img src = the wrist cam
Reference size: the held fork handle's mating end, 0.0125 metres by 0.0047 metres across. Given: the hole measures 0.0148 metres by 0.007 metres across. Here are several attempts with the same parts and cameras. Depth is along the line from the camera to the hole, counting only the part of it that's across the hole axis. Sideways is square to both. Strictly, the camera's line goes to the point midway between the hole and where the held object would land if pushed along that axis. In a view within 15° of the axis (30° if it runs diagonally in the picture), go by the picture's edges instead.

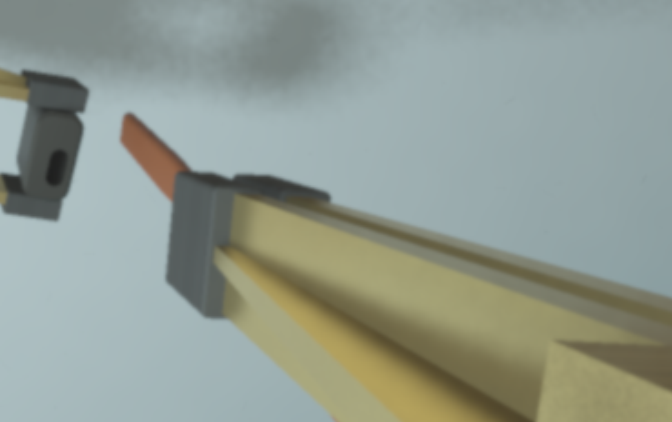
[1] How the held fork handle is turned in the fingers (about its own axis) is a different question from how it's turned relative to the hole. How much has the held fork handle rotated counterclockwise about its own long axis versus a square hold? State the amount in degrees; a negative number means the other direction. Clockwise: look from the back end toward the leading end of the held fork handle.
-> 0
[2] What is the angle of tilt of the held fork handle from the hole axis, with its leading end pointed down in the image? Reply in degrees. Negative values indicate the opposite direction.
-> 0
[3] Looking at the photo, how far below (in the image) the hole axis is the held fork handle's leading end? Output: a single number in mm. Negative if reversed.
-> -18.1
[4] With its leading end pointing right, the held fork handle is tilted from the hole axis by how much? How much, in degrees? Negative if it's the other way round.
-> 0

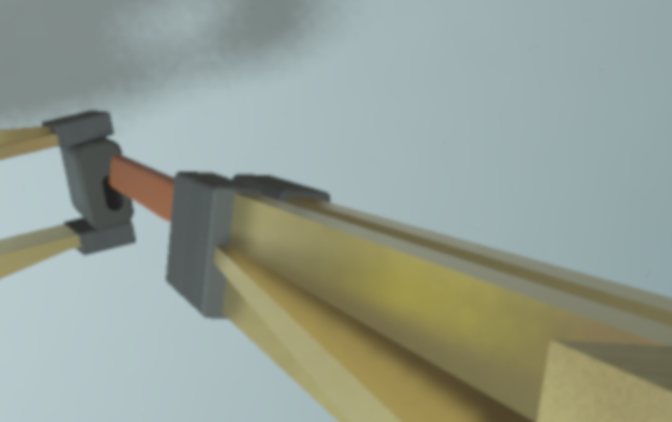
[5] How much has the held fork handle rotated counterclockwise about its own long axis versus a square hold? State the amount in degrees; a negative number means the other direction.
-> 0
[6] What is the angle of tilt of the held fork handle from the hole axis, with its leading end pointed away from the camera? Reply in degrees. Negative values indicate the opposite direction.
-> 0
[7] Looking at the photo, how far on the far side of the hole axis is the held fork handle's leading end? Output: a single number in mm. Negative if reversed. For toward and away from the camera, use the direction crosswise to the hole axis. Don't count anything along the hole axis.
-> -8.8
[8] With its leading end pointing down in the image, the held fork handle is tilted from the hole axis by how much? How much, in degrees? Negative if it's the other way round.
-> 0

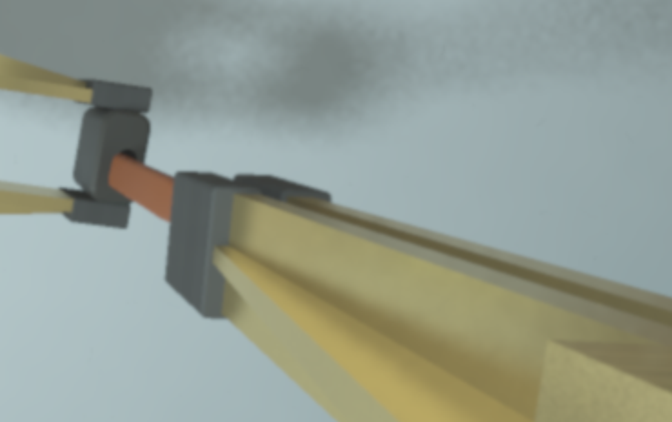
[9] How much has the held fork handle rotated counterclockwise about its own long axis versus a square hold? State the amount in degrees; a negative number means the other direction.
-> -8
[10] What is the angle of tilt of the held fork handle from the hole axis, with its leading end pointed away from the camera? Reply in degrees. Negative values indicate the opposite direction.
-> 0
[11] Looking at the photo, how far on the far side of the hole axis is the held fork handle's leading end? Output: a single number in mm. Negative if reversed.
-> -4.0
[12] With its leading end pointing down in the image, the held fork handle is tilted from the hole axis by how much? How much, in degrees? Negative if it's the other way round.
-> 0

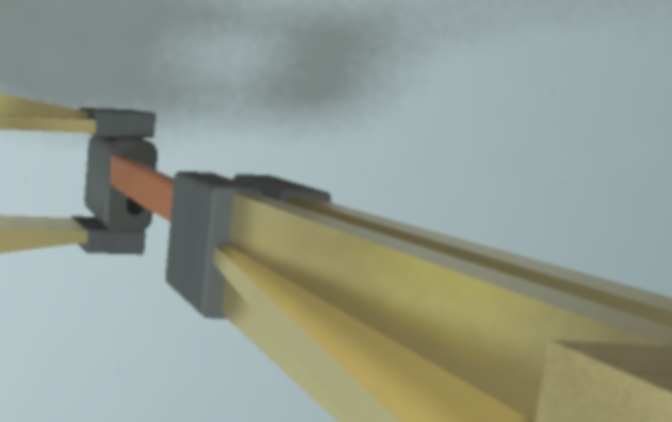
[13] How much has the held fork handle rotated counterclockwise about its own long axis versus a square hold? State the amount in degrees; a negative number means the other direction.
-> 6
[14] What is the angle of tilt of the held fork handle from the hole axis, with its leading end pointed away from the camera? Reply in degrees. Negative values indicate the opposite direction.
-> 0
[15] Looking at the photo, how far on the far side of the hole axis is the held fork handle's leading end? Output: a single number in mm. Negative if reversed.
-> -12.3
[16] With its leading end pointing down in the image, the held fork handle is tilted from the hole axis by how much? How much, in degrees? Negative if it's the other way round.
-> 0

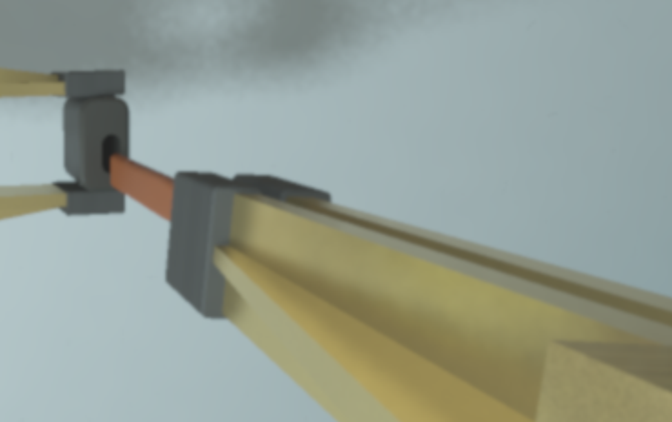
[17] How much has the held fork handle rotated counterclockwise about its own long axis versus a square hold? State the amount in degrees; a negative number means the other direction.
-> 5
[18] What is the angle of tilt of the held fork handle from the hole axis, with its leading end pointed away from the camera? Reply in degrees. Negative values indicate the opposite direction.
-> 0
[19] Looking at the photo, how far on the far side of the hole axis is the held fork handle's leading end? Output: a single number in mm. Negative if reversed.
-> 3.2
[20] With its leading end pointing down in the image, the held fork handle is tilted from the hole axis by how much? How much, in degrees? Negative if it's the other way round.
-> 0

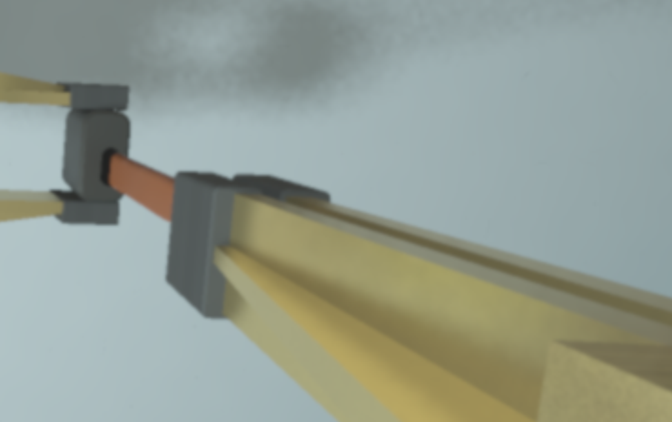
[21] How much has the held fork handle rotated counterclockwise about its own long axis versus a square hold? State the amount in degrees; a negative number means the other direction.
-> 0
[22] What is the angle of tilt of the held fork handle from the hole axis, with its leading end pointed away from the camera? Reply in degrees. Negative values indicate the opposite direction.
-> 0
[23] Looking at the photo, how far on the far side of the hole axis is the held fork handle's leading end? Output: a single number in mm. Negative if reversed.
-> 0.0
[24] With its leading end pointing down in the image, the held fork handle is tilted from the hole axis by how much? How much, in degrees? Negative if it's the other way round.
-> 0

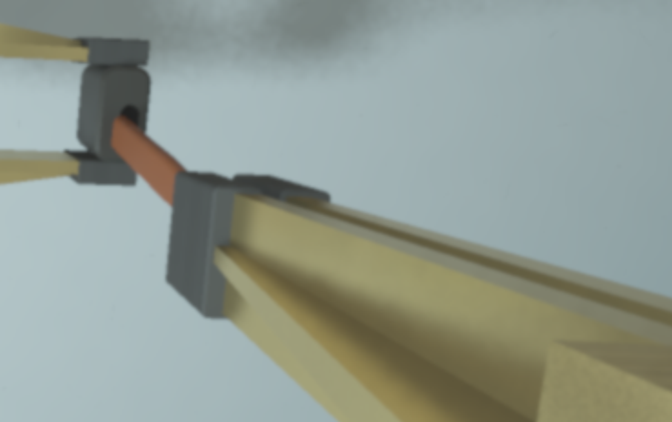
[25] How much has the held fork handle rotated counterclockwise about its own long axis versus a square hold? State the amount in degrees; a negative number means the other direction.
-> 0
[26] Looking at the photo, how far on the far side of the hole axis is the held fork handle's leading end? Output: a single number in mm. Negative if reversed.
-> -3.3
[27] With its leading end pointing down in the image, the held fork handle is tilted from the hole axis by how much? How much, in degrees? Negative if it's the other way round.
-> -6
